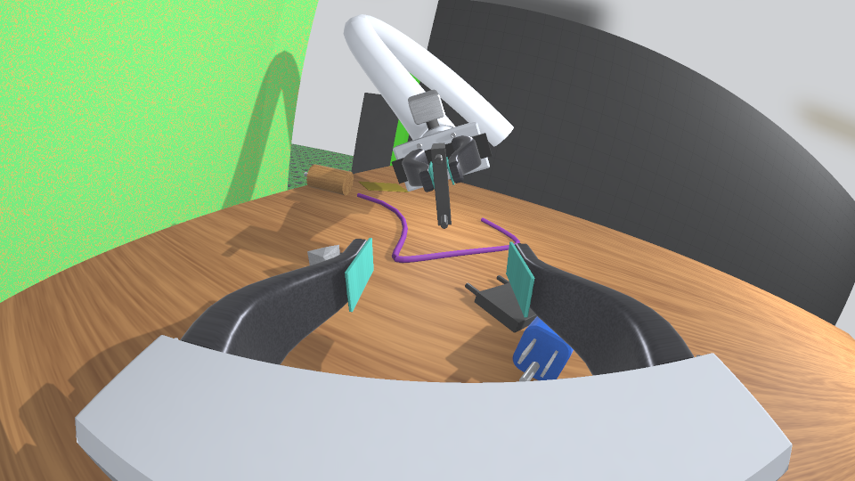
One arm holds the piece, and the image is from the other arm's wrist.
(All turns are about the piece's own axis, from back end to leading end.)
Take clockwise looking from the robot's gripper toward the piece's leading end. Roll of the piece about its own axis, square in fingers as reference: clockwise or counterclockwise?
counterclockwise
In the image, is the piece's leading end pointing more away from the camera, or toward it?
toward
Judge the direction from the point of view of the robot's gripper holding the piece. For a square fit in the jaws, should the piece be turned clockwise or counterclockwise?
clockwise
